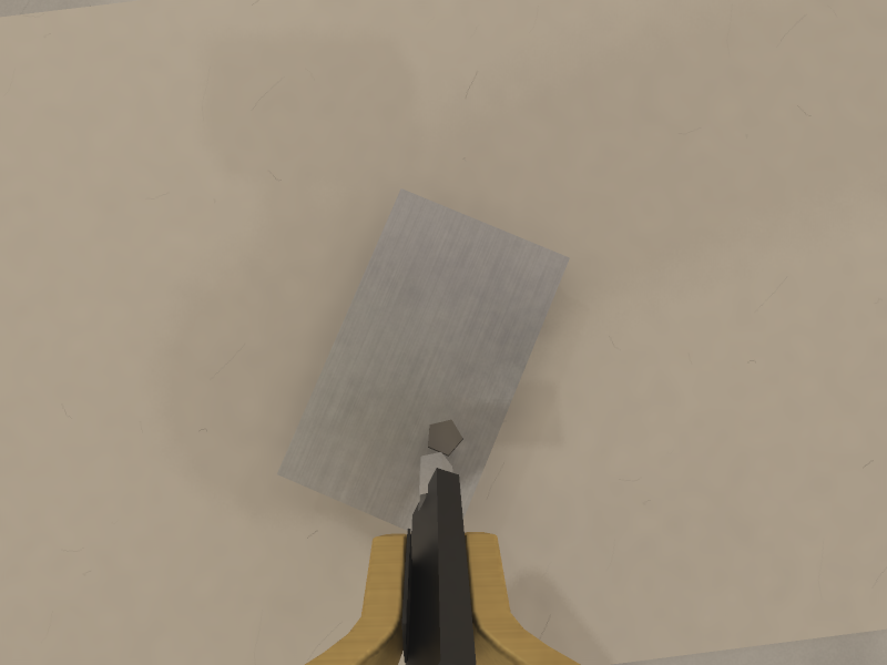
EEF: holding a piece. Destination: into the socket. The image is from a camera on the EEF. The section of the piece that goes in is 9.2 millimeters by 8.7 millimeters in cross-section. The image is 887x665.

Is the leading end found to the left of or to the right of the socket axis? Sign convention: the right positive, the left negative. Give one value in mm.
-2.6

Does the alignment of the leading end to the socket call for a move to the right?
yes

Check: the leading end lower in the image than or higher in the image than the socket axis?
lower

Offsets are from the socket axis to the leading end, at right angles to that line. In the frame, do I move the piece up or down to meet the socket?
up

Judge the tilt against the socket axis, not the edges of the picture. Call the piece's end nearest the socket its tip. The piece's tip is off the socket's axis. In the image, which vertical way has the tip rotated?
Up

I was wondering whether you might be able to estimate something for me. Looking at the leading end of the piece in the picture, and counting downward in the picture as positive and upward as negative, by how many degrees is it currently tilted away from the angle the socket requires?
-26°

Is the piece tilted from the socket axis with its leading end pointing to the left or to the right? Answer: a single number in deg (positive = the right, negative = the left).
-1

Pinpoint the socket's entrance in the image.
[444, 437]

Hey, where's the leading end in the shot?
[434, 464]

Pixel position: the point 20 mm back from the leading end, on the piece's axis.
[435, 523]

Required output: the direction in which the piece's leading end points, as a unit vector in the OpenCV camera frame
[-0.02, -0.39, 0.92]

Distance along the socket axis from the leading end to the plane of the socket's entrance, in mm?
Hard to tell when looking along the axis: about 0 to 11 mm. A side view would settle it.

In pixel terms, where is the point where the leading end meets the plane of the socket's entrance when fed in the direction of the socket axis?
[435, 456]
